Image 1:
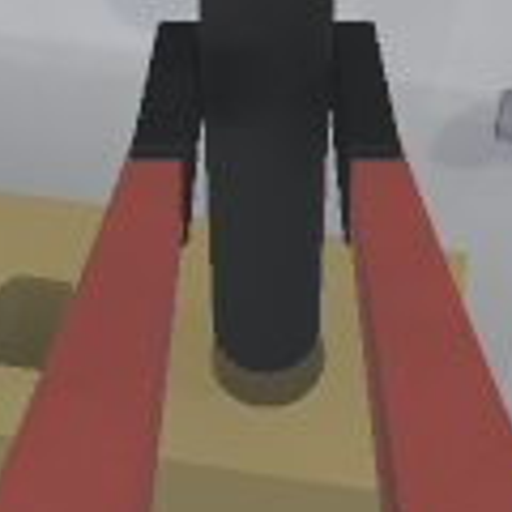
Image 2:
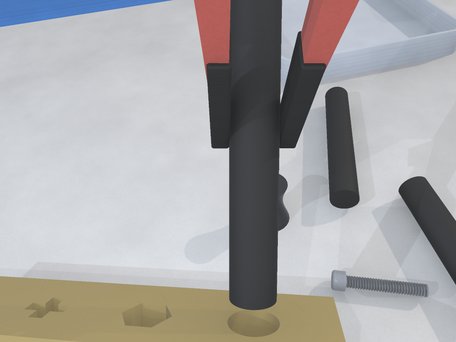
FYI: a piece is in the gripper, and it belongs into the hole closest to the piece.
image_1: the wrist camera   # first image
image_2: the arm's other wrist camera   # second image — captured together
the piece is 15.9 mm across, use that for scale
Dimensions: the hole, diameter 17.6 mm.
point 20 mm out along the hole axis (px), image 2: [254, 265]
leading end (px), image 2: [252, 298]
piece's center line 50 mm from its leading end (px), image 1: [266, 118]
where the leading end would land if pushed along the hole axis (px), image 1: [266, 353]
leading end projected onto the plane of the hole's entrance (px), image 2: [252, 321]
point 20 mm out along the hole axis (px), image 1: [268, 284]
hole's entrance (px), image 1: [267, 354]
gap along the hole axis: 8.3 mm
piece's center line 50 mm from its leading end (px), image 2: [254, 149]
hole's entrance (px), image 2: [253, 322]
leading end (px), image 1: [266, 324]
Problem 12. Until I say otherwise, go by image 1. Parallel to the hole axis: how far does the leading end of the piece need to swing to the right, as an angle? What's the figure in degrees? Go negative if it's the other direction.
0
